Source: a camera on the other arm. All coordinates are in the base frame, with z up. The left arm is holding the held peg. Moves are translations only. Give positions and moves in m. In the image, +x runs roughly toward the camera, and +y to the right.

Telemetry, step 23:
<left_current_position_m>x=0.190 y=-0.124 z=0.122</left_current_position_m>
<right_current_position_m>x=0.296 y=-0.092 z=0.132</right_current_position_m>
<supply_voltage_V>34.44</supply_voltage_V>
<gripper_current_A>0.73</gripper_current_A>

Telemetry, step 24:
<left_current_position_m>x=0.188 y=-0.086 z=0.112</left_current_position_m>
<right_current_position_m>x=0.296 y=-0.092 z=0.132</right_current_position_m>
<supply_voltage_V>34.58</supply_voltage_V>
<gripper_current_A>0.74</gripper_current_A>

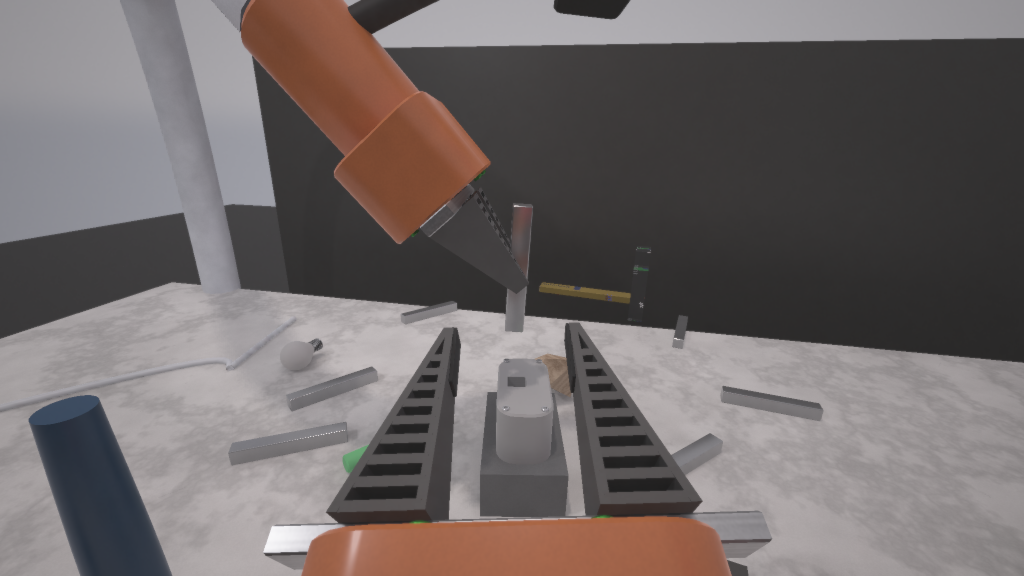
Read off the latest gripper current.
0.74 A

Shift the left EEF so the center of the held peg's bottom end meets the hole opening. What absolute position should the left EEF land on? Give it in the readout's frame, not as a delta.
x=0.184 y=-0.083 z=0.073

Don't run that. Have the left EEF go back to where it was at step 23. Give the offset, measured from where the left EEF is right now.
x=0.002 y=-0.038 z=0.010

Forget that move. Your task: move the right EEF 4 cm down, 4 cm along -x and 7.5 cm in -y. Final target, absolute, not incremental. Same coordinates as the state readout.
x=0.256 y=-0.167 z=0.092
